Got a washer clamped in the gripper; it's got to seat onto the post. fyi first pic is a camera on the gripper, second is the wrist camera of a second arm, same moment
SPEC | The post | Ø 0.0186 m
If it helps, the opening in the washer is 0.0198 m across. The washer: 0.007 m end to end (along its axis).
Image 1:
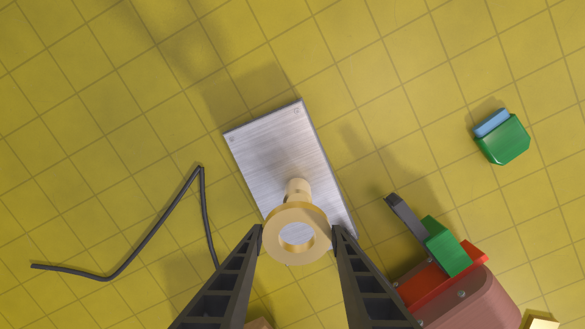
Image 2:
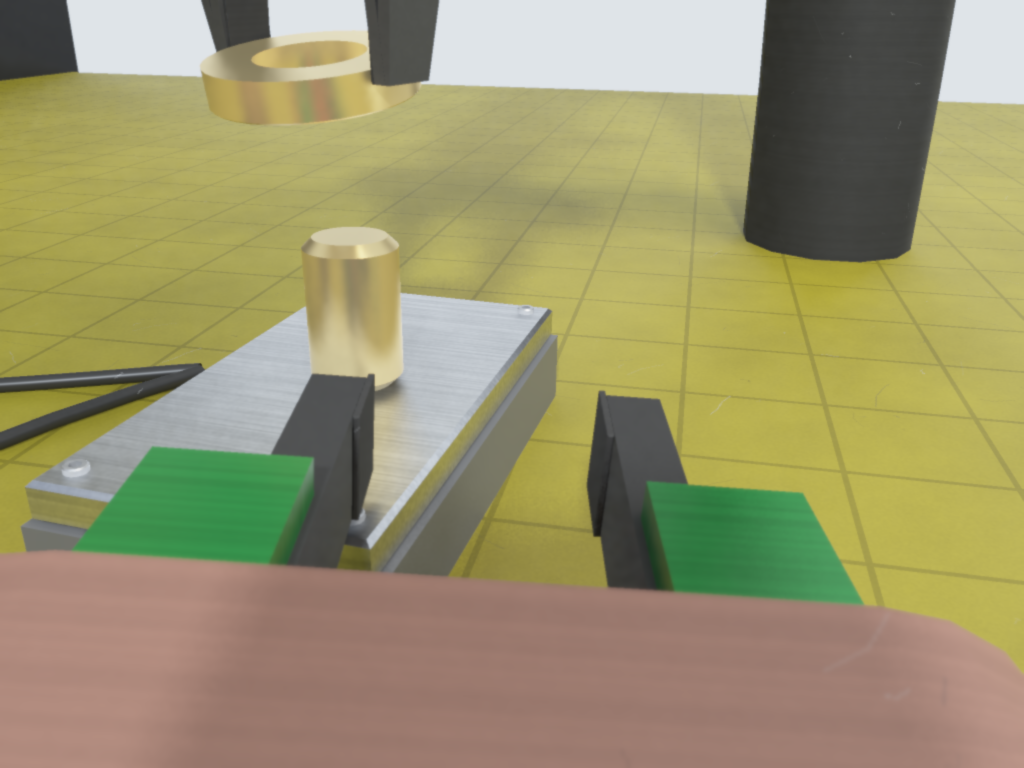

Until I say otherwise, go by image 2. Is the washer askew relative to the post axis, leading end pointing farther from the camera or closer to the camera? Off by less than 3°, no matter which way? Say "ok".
Farther
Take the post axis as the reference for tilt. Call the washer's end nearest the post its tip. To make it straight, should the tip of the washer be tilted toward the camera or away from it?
The tip should be tilted 8° toward the camera.
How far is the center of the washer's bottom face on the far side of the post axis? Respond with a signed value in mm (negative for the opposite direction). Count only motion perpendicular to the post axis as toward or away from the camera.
-2.8
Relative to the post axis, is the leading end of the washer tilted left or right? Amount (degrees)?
Right, 5°
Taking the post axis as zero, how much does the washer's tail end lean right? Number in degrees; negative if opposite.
-5
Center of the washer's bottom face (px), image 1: (296, 230)
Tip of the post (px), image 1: (297, 204)
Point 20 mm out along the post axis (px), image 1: (297, 216)
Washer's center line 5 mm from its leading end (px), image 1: (296, 235)
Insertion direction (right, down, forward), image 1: [0.02, -0.23, 0.97]
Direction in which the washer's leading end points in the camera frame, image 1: [-0.03, -0.39, 0.92]
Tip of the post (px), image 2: (349, 235)
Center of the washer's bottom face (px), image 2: (316, 94)
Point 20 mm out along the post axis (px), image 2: (343, 128)
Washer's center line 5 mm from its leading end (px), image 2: (311, 64)
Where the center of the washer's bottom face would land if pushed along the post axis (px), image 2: (326, 240)
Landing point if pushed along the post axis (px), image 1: (296, 211)
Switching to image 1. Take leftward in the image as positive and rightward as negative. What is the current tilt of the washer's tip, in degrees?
3°
